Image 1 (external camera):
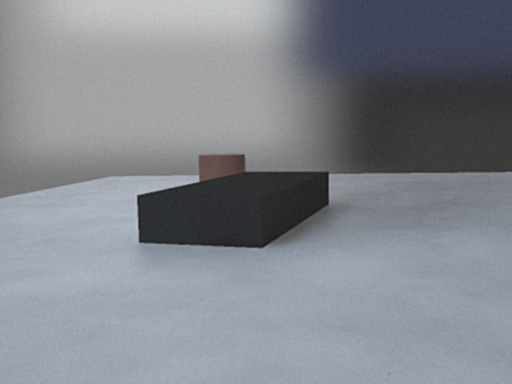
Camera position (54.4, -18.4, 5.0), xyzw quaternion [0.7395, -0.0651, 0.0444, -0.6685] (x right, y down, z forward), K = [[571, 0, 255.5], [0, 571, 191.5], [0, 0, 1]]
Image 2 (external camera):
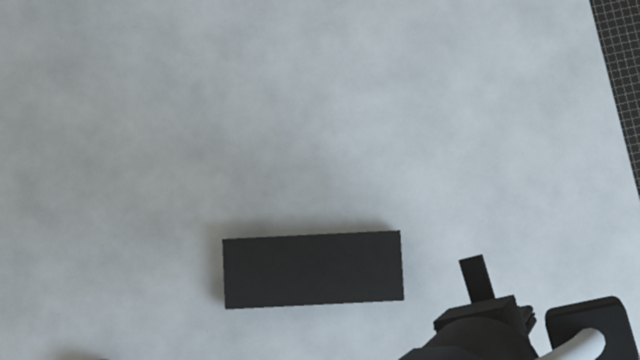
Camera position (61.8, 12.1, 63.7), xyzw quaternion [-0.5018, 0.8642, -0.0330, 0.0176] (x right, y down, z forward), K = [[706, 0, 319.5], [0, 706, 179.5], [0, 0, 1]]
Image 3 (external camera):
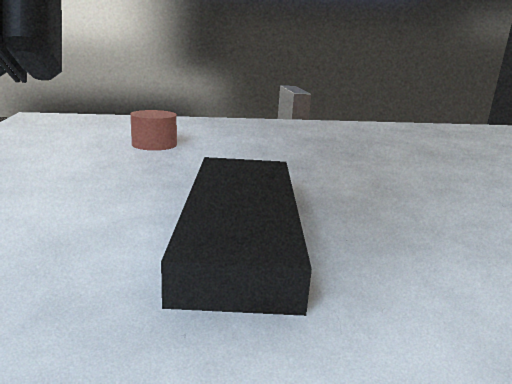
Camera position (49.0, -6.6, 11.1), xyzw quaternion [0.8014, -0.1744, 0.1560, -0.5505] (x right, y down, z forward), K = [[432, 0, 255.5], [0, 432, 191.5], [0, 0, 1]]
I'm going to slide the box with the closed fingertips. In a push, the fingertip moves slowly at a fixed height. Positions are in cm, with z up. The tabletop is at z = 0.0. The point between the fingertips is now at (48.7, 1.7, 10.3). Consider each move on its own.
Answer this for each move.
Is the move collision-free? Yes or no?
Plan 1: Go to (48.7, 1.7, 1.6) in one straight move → Yes
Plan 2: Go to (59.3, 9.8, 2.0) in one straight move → No
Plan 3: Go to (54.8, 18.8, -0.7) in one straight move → No
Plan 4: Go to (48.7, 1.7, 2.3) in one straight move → Yes
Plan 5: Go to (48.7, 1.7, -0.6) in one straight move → No
